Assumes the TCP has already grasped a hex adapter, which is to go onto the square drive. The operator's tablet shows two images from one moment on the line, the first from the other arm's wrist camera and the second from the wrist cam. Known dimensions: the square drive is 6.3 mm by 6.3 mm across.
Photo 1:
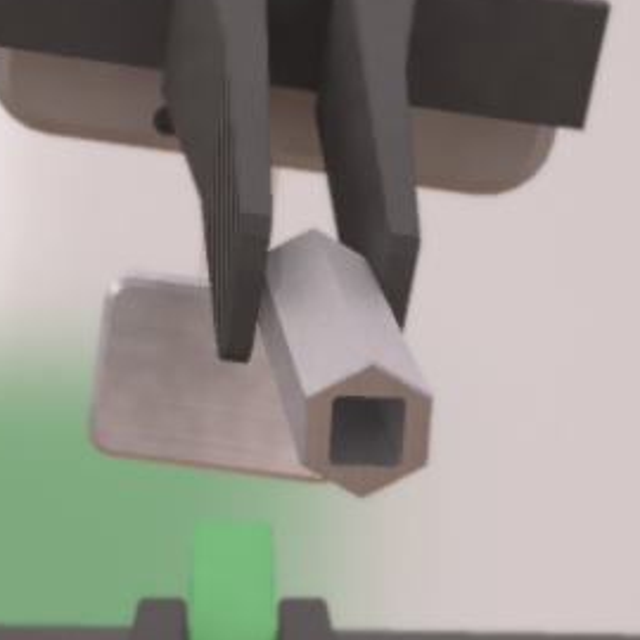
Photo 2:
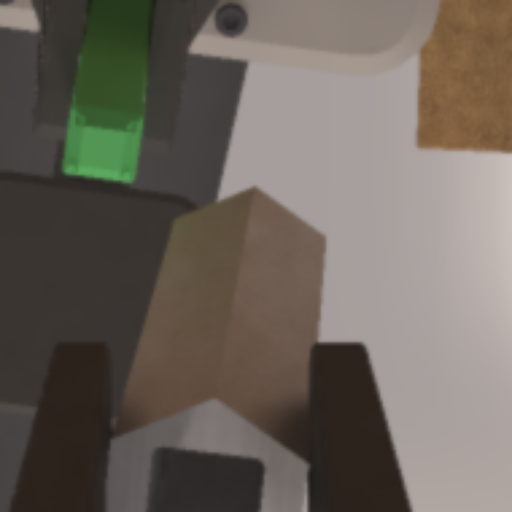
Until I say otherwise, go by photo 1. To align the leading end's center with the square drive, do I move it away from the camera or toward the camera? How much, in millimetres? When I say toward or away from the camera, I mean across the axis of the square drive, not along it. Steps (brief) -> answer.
Leading end at [367, 431], square drive at [232, 549]
Gap along the axis ≈ 22.9 mm
Pushed straight on, it lands at [384, 552]
Its miss has a component of 13.0 px away from the camera
Scale that way ≈ 11.04 px/mm
Offset = 13.0 / 11.04 = 1.2 mm
Answer: Toward, 1.2 mm
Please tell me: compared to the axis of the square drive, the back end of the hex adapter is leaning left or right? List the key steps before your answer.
Leading end at [367, 431]
30 mm back along its center line: [325, 326]
If it were straight, that would be at [349, 309]
The difference has a component of 25.2 px left
At about 9.65 px/mm, that's 25.2 / 9.65 = 2.6 mm
Its back end leans asin(2.6 / 30) = 5° that way, so its leading end points right
Answer: Left
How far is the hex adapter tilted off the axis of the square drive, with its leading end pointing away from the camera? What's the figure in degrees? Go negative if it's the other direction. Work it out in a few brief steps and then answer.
Leading end at [367, 431]
30 mm back along its center line: [325, 326]
If it were straight, that would be at [349, 309]
The difference has a component of 14.9 px away from the camera
At about 8.94 px/mm, that's 14.9 / 8.94 = 1.7 mm
Its back end leans asin(1.7 / 30) = 3° that way, so its leading end points toward the camera
Answer: -3
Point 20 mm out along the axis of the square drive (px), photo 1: [232, 442]
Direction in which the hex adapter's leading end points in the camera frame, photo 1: [0.08, 0.32, -0.94]
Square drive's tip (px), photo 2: [102, 148]
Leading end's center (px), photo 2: [246, 268]
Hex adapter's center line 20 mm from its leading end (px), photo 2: [229, 360]
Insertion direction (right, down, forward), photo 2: [0.01, -0.28, 0.96]
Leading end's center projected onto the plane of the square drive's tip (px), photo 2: [242, 165]
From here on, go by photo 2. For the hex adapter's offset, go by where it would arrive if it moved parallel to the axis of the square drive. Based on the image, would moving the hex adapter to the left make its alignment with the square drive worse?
No
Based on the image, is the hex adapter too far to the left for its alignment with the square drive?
No
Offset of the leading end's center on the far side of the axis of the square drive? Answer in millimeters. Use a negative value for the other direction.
1.0
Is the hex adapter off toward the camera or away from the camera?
away from the camera
